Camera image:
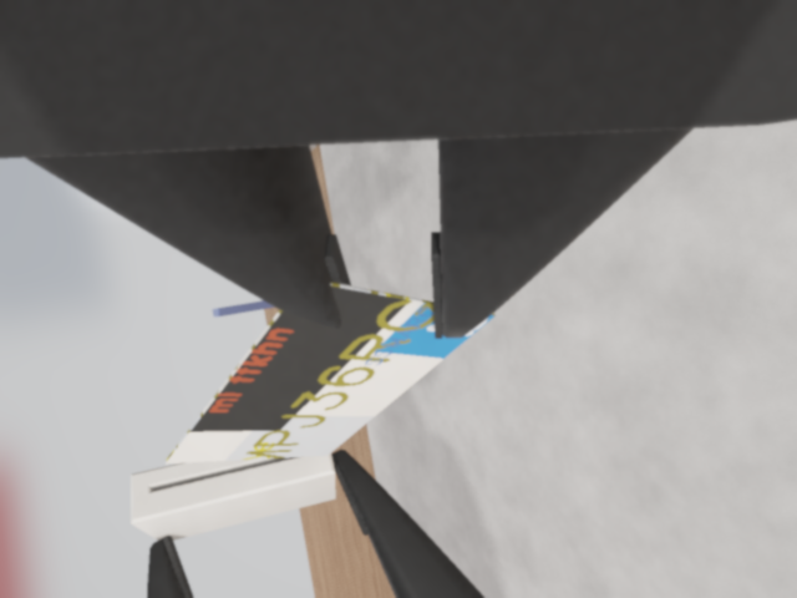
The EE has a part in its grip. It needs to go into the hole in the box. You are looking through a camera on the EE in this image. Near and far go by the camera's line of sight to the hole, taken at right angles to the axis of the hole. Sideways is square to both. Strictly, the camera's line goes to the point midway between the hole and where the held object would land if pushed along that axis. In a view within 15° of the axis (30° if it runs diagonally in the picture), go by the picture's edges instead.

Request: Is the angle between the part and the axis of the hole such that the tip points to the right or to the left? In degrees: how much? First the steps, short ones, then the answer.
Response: Tip at (254, 458)
50 mm back along its center line: (332, 380)
If it were straight, that would be at (225, 392)
The difference has a component of 102.4 px to the right
At about 4.13 px/mm, that's 102.4 / 4.13 = 24.8 mm
Its tail end leans asin(24.8 / 50) = 30° that way, so its tip points to the left
Answer: Left, 30 degrees
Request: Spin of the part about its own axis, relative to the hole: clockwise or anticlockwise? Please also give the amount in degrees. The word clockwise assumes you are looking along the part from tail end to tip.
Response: 0 degrees
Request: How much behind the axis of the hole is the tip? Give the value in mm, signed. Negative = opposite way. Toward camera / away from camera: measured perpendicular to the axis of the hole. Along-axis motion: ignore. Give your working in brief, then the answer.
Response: Tip at (254, 458), hole at (235, 468)
Gap along the axis ≈ 14.6 mm
Pushed straight in, it lands at (259, 471)
Its miss has a component of 14.2 px toward the viewer
Scale that way ≈ 2.82 px/mm
Offset = 14.2 / 2.82 = 5.0 mm
Answer: -5.0
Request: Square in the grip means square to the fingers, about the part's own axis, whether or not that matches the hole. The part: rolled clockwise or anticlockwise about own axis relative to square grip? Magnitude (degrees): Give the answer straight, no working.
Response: Anticlockwise, 24 degrees
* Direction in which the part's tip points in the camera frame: [-0.56, 0.57, 0.59]
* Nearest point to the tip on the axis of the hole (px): (228, 455)
